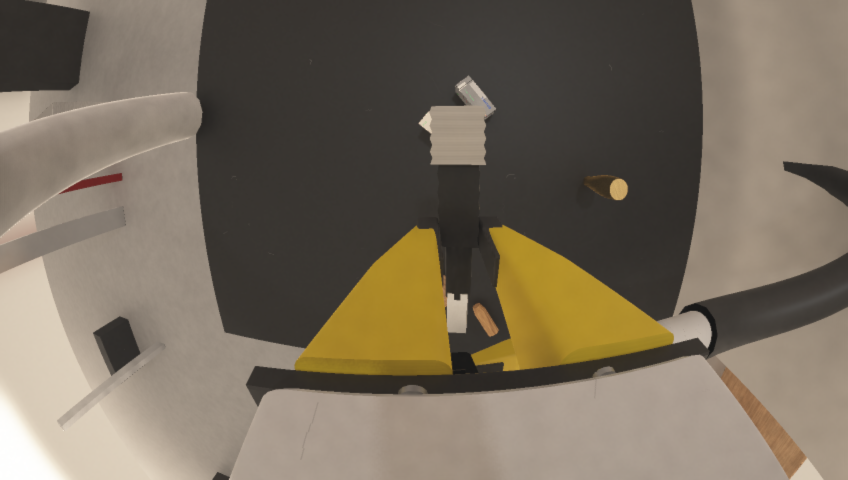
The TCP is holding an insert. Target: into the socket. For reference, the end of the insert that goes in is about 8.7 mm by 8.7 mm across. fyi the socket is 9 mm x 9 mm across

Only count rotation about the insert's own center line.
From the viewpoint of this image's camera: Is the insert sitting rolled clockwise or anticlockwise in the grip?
Clockwise
